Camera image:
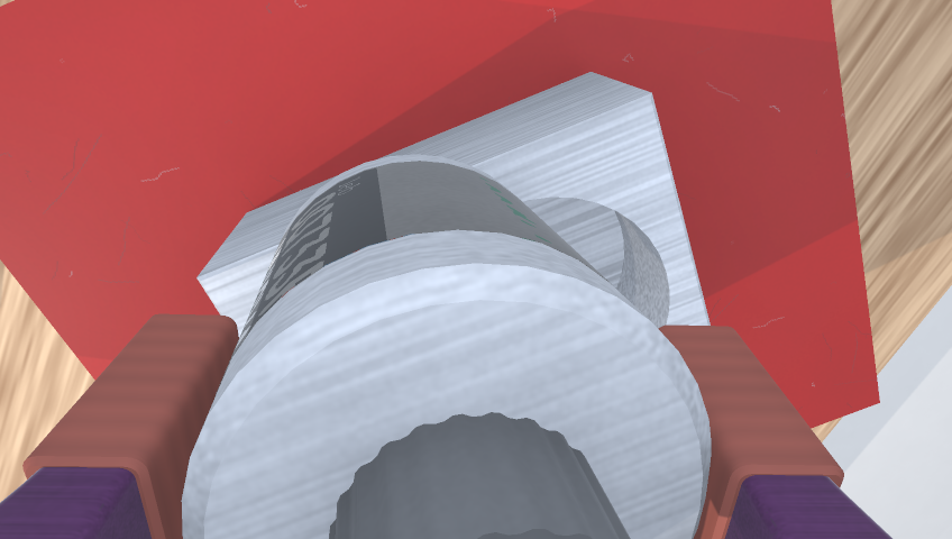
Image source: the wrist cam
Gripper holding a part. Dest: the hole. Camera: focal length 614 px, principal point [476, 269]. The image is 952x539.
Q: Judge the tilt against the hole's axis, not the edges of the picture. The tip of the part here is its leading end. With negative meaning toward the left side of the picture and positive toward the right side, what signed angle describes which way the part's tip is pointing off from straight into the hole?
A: -5°
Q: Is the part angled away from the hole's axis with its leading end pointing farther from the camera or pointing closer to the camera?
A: farther
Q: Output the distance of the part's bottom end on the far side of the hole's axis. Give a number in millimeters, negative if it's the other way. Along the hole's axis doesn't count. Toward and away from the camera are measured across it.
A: -15.2
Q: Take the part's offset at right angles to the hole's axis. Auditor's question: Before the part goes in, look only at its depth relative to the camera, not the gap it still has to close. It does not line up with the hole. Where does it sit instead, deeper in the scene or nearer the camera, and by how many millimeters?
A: Nearer the camera, 15.2 mm
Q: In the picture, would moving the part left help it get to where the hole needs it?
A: No
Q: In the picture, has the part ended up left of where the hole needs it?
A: Yes
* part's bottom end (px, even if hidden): [414, 288]
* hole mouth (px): [547, 318]
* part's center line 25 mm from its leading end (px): [431, 361]
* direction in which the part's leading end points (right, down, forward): [-0.18, -0.33, 0.93]
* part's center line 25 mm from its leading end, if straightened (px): [417, 373]
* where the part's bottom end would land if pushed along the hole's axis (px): [413, 274]
